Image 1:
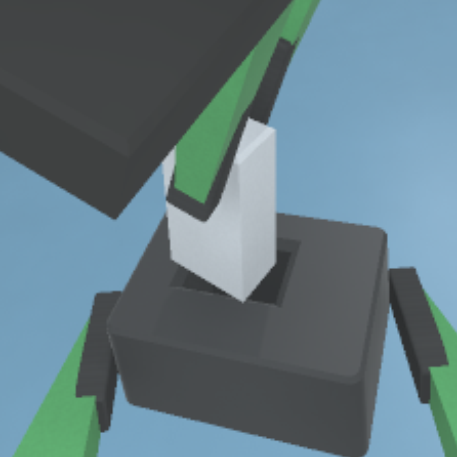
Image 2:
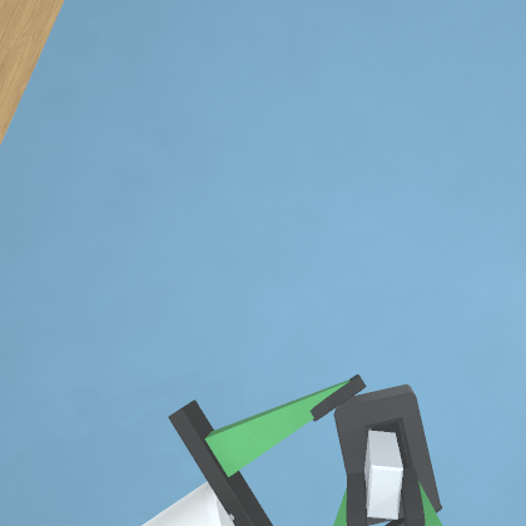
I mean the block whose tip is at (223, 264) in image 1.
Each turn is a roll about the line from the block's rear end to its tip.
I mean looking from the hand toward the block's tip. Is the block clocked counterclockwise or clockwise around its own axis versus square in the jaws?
Clockwise

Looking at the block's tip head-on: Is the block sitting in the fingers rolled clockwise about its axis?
No

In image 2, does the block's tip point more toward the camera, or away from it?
Away

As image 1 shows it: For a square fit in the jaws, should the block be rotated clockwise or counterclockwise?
Counterclockwise

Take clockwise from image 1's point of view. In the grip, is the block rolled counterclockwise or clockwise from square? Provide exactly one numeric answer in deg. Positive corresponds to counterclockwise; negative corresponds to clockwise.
-10
